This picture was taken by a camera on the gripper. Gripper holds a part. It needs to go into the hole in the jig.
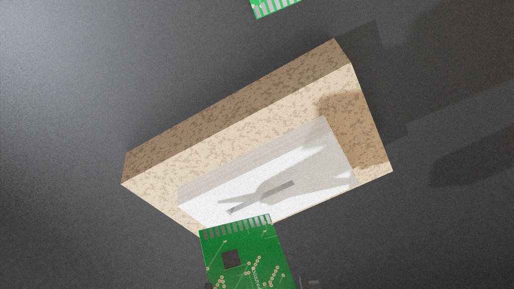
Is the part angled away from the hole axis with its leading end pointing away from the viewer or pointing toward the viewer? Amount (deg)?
Toward, 8°
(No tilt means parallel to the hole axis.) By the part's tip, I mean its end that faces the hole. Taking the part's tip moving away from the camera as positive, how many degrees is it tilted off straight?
-8°
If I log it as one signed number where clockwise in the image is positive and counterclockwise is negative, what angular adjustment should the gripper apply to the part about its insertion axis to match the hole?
-32°
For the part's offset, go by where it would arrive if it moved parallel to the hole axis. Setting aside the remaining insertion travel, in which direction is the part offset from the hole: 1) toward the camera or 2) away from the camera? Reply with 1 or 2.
2
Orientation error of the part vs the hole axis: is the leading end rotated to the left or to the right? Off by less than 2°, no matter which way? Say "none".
Left
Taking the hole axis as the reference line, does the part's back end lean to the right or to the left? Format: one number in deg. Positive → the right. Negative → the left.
8
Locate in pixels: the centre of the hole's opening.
(260, 198)
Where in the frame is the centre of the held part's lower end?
(234, 222)
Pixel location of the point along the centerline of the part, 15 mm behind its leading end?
(246, 264)
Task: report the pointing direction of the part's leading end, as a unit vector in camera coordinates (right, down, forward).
[-0.30, -0.74, 0.60]
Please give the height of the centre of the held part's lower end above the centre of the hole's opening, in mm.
6.9 mm
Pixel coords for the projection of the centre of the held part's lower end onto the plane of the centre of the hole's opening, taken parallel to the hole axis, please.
(232, 205)
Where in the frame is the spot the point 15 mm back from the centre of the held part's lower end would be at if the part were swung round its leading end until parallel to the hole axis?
(239, 263)
